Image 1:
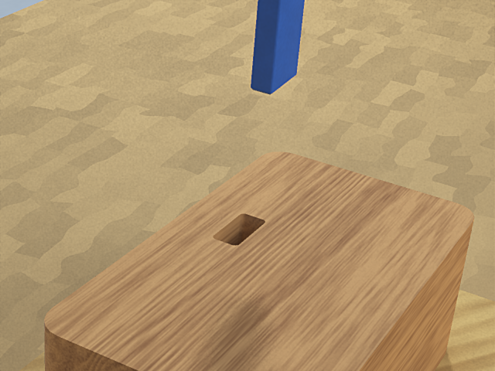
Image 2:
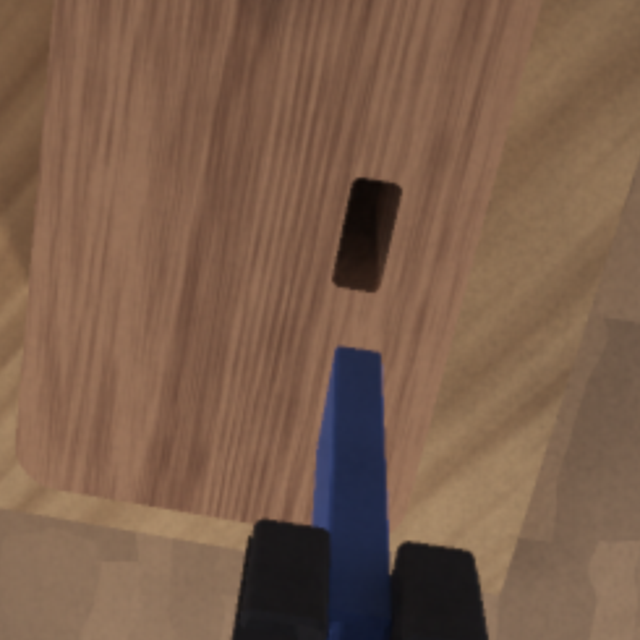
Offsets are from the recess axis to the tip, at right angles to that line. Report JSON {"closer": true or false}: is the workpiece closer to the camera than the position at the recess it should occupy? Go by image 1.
{"closer": false}
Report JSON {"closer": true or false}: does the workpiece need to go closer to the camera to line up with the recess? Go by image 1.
{"closer": true}
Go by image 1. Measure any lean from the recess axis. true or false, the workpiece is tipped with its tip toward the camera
false
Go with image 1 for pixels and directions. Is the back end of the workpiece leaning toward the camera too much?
Yes
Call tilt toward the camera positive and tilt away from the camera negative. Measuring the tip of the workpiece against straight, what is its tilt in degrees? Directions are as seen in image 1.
-3°
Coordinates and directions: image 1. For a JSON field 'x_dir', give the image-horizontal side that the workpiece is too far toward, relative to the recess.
right
